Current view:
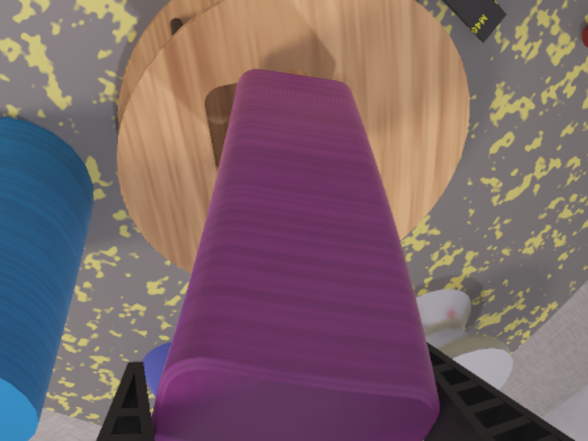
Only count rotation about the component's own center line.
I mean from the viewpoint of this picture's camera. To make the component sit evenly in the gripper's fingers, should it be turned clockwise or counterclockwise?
counterclockwise
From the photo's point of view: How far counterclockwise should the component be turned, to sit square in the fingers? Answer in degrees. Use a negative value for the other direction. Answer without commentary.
4.8
